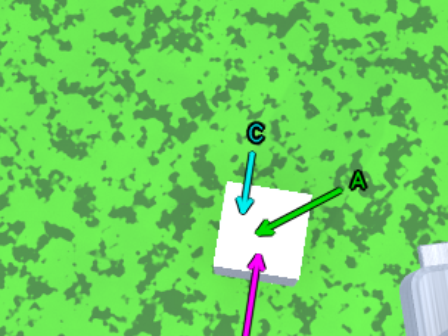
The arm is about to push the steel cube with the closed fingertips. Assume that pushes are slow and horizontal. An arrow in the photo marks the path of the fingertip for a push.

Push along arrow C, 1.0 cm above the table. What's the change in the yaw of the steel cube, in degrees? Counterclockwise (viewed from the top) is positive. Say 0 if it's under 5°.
19
